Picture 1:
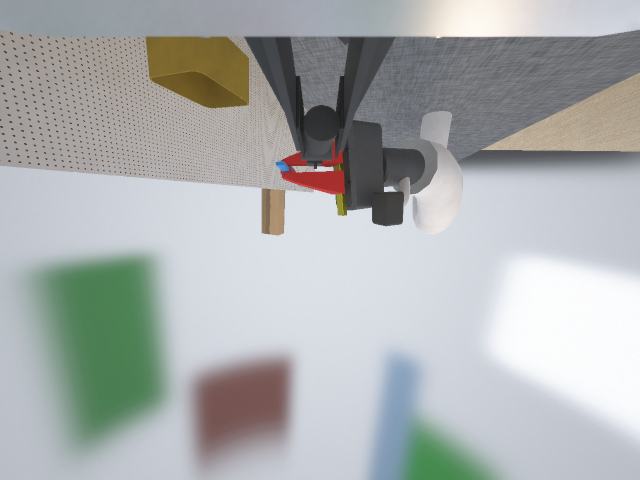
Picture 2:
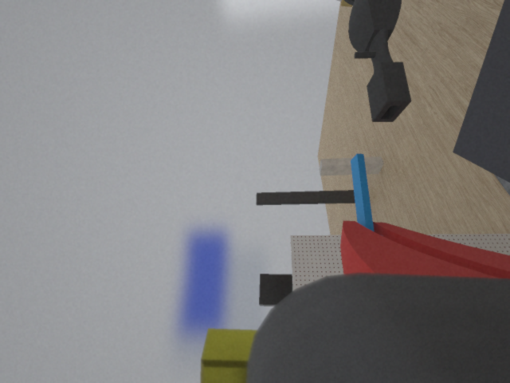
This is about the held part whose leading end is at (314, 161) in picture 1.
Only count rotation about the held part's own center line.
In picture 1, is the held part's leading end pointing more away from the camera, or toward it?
away
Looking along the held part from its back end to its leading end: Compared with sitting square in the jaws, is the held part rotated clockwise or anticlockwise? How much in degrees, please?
0 degrees
